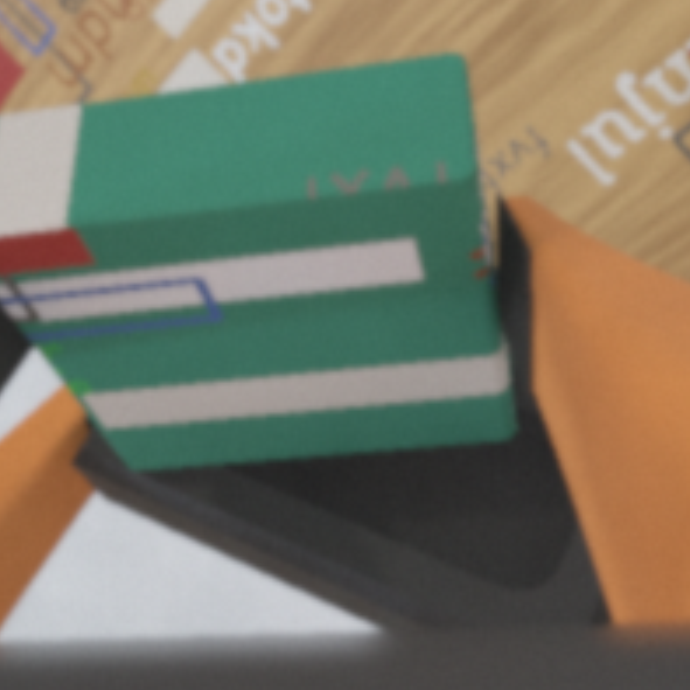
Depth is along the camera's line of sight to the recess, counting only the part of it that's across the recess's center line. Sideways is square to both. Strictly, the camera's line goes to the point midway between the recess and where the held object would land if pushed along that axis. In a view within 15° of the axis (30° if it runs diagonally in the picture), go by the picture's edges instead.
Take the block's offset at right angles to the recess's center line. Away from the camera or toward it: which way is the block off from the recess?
away
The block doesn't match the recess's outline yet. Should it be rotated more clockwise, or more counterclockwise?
It should be rotated more clockwise.
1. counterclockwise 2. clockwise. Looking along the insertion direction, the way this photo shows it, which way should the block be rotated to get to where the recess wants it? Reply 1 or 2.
2
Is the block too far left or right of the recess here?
left
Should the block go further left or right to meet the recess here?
right
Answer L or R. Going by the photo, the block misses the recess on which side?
L
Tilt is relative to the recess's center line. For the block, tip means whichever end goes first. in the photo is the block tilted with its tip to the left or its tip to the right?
left
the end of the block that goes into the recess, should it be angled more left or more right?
right
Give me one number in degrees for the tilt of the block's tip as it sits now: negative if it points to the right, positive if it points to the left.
+2°
